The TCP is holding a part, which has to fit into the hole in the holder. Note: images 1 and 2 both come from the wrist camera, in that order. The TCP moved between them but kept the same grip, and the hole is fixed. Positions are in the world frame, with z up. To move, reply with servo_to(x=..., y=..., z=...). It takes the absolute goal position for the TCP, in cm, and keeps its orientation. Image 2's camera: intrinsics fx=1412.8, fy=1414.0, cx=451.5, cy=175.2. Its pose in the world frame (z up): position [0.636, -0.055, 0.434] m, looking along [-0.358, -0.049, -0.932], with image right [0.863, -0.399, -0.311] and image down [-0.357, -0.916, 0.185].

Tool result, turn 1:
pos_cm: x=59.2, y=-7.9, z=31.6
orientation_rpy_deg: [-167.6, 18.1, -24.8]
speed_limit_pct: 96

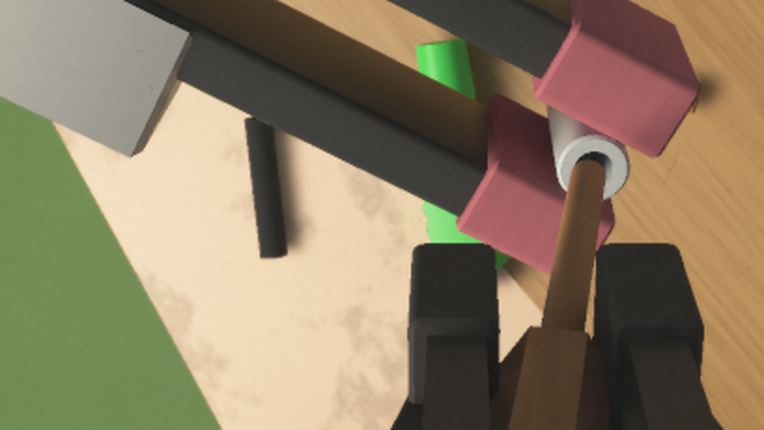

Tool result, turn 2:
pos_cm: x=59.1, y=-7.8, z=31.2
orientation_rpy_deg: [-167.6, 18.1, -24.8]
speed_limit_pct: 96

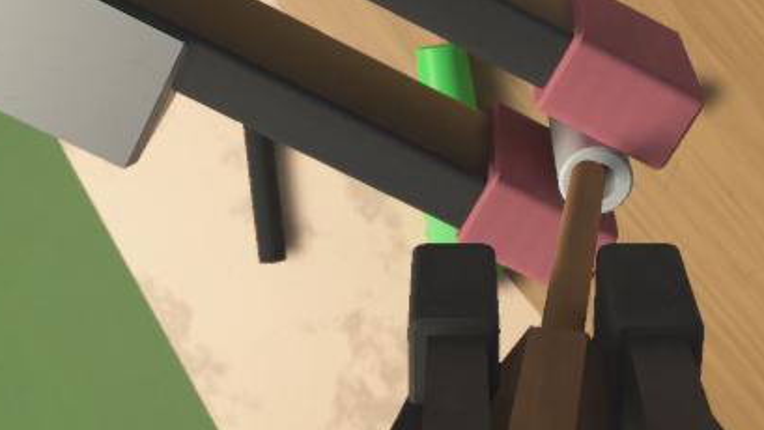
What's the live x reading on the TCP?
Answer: 59.1

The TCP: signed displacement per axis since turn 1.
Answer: x=-0.1, y=0.1, z=-0.4
